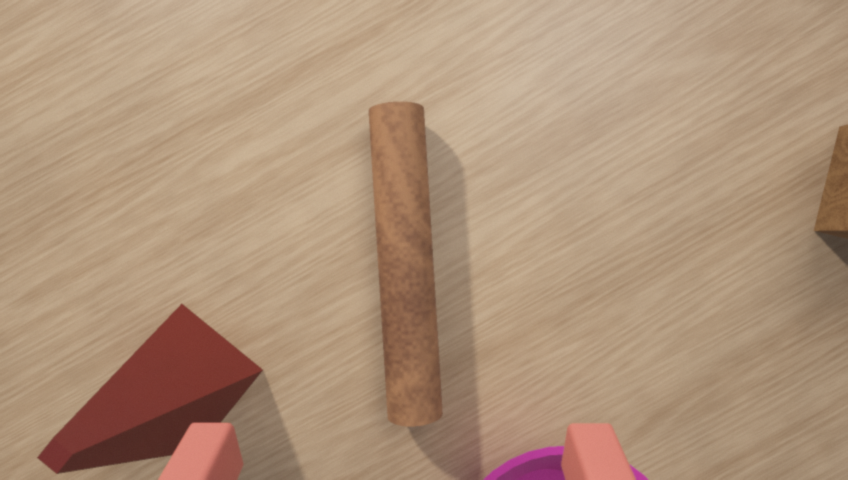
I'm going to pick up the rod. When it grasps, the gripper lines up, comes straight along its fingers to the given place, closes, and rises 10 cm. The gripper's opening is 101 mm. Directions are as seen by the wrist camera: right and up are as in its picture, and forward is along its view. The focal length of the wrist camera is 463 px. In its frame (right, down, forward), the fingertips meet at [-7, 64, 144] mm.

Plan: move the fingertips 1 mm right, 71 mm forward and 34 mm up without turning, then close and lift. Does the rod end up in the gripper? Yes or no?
Yes

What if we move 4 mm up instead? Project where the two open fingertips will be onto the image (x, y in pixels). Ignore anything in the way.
[239, 431] and [563, 432]

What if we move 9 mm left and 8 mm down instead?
[211, 469] and [534, 470]

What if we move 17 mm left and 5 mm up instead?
[184, 427] and [507, 427]
